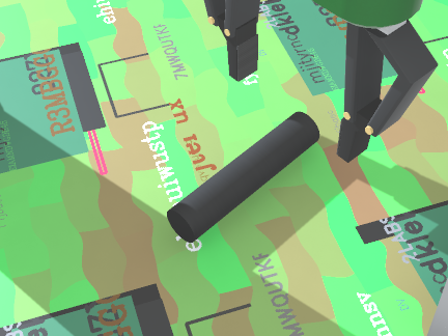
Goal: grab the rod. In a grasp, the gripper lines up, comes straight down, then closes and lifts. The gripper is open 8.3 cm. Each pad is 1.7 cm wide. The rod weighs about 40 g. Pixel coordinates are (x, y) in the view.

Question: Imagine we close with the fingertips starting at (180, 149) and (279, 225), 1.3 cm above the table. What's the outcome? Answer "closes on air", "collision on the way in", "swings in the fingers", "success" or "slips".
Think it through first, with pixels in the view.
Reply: Way in: clear.
The fingers overlap it by 1.0 cm from their tips.
Width at the pads: 2.2 cm
Once gripped, the pads press on it about 5° from head-on.
Weight: about 40 g
Center of mass: (246, 174), 1.5 cm horizontally from the middle of where it's gripped
The pads can hold that.
Answer: success
